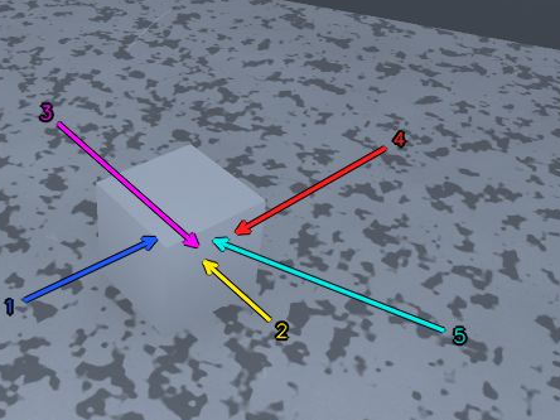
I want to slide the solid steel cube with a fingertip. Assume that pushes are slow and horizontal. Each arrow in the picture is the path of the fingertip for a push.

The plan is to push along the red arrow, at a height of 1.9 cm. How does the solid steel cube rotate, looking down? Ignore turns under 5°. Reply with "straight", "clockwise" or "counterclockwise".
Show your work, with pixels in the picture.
The push goes from [384, 148] to [237, 231].
In the picture, it goes mostly left.
The center of mass is at [178, 237]. Projected to the push's height, it's at [178, 217].
The push's line passes below the center of mass.
Pushing left, below the center of mass, turns it clockwise.
Answer: clockwise
